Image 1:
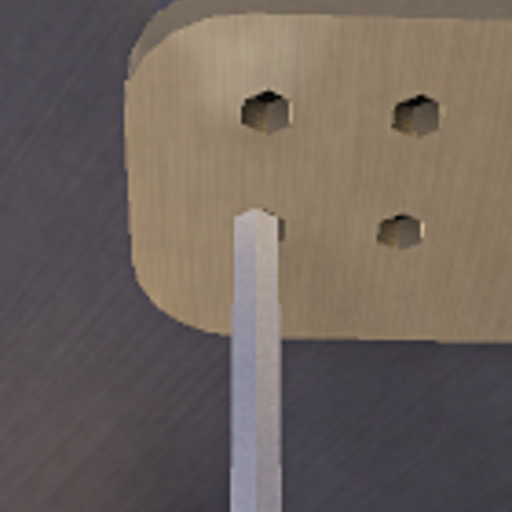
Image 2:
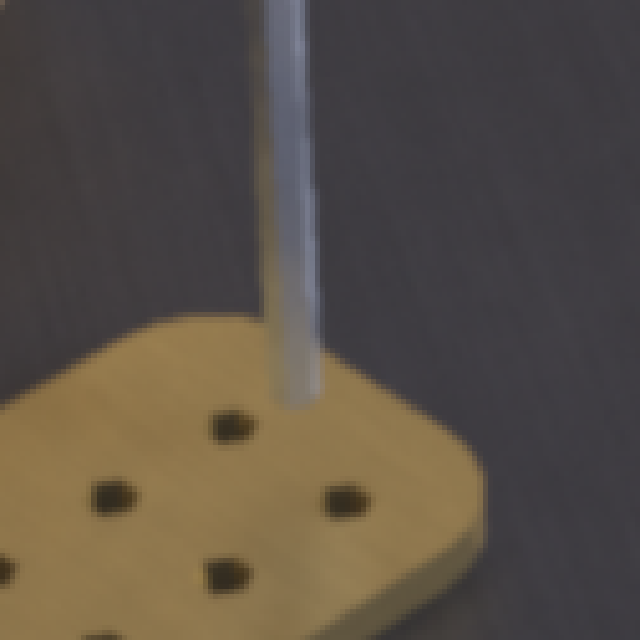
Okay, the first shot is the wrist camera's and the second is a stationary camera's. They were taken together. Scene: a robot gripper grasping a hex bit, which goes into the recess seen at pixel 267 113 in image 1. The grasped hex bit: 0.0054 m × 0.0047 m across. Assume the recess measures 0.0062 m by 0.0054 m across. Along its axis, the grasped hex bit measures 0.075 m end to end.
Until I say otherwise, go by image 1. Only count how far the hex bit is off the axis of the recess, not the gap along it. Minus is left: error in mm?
-1.1 mm
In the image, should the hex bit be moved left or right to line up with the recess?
Right
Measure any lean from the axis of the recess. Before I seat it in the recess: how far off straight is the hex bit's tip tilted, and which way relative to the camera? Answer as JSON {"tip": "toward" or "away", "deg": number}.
{"tip": "toward", "deg": 2}
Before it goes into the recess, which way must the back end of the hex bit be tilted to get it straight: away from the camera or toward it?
The back end must be tilted 2° toward the camera.
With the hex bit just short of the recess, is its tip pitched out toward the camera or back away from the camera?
Out toward the camera
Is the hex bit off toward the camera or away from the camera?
away from the camera
